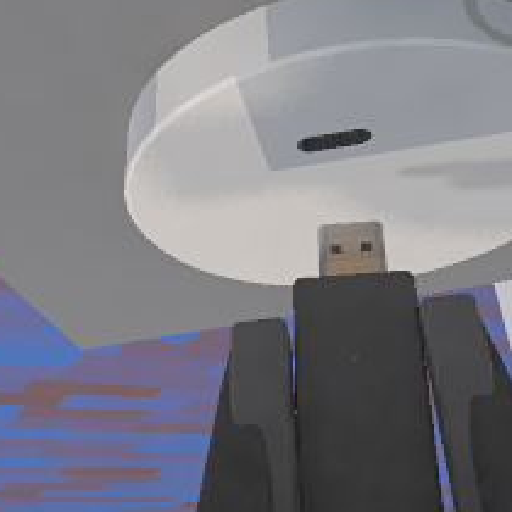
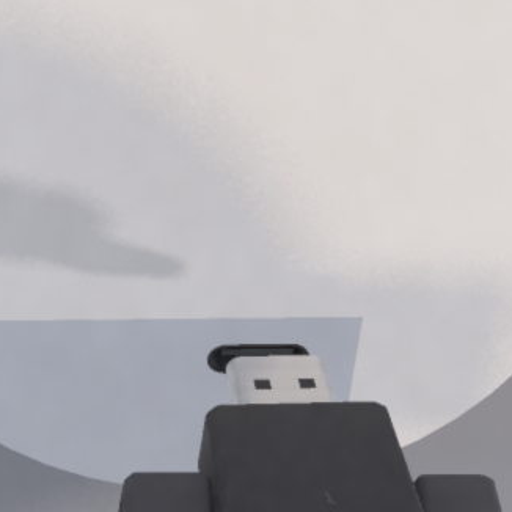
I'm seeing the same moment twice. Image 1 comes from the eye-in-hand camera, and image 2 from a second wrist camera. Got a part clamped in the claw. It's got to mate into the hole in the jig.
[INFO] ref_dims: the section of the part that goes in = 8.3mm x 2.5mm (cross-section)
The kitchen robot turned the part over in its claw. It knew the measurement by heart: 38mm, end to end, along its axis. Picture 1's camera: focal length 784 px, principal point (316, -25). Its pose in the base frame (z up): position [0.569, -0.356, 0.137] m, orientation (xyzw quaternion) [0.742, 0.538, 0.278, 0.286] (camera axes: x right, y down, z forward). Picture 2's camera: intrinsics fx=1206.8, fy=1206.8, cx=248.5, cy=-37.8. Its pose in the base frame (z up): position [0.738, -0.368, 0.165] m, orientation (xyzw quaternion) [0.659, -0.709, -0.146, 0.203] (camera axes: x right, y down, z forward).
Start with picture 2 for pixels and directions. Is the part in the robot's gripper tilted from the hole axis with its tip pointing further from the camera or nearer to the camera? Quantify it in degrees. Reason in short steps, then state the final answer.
Tip at (274, 365)
10 mm back along its center line: (299, 462)
If it were straight, that would be at (290, 467)
The difference has a component of 2.8 px nearer to the camera
At about 8.97 px/mm, that's 2.8 / 8.97 = 0.3 mm
Its rear end leans asin(0.3 / 10) = 2° that way, so its tip points further from the camera
Answer: 2 degrees further
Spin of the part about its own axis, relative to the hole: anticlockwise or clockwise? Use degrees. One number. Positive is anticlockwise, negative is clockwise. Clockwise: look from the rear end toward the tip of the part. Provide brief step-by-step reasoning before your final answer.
Across its tip, its midline runs from (226, 366) to (322, 364)
Matched to the hole, that would run from (225, 368) to (323, 362)
So it's rolled about 4° clockwise
Answer: -4
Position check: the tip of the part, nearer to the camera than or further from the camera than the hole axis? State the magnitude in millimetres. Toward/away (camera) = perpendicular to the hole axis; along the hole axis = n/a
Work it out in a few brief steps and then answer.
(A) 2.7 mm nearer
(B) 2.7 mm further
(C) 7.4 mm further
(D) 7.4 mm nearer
Picture 2: tip at (274, 365), hole at (258, 358)
Picture 1: tip at (349, 225), hole at (334, 140)
Let g be the gap along the axis, d the offset away from picture 2's camera, and s the offset to the right in picture 2
s ≈ 1.3 mm
In picture 2 it looks 0.7 mm out along the axis: 0.73 g + 0.68 d - 0.01 s = 0.7
In picture 1 it looks 10.6 mm out along the axis: 0.86 g - 0.5 d + 0.12 s = 10.6
Solving: g = 7.9 mm, d = -7.4 mm
Answer: D
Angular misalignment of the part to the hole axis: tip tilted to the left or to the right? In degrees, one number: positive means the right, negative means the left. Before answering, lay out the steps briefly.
Tip at (274, 365)
10 mm back along its center line: (299, 462)
If it were straight, that would be at (290, 467)
The difference has a component of 9.9 px to the right
At about 13.31 px/mm, that's 9.9 / 13.31 = 0.7 mm
Its rear end leans asin(0.7 / 10) = 4° that way, so its tip points to the left
Answer: -4
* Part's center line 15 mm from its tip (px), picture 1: (359, 354)
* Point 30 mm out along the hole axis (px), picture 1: (370, 403)
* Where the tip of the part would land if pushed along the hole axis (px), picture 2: (264, 296)
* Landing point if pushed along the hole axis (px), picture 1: (341, 169)
